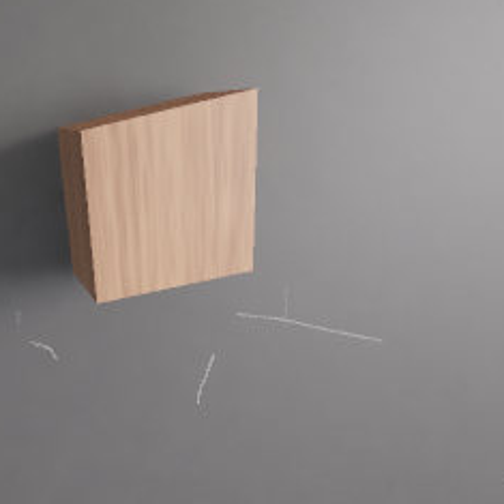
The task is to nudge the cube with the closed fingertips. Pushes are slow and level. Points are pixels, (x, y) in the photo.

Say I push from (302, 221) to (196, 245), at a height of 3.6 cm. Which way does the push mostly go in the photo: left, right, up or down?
left

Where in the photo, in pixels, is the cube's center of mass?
(150, 195)

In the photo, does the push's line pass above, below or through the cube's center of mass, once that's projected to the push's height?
Below it

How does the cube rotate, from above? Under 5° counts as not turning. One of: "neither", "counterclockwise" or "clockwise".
clockwise
